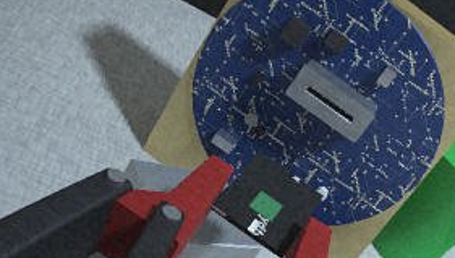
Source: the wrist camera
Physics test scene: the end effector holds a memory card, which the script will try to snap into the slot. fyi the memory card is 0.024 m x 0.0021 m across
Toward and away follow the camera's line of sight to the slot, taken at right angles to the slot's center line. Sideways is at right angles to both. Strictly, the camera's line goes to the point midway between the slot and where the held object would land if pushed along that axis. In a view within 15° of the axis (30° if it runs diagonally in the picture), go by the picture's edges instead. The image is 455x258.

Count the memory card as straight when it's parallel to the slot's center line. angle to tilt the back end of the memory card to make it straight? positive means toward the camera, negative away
+9.7°
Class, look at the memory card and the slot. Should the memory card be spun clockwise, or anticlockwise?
clockwise
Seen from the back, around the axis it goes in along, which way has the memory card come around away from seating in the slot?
Counterclockwise
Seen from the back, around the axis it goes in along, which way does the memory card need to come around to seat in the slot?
Clockwise
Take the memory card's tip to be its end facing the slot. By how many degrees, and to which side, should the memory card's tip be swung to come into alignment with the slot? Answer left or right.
6.2 degrees, left
